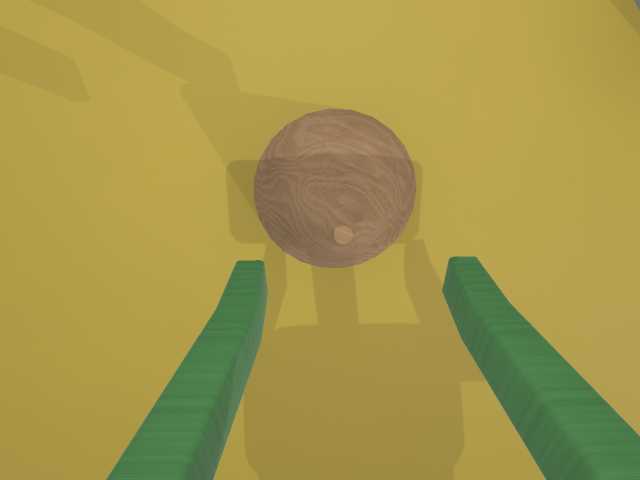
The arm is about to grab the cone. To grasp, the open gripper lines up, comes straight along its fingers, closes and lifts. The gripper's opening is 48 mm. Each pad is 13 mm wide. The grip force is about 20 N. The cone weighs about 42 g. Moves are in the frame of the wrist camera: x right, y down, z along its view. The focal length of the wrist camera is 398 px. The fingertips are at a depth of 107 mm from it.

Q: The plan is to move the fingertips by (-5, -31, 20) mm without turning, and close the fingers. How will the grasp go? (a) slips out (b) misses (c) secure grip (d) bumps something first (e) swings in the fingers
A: a

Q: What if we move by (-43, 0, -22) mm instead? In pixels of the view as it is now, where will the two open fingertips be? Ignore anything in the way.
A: (49, 289) and (275, 284)

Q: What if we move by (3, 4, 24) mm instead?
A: (284, 284) and (430, 281)

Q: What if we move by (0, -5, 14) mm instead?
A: (272, 256) and (431, 253)

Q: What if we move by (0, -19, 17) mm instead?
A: (273, 211) and (427, 209)

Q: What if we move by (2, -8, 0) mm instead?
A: (273, 248) and (452, 244)

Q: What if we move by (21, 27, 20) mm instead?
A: (341, 358) and (492, 355)
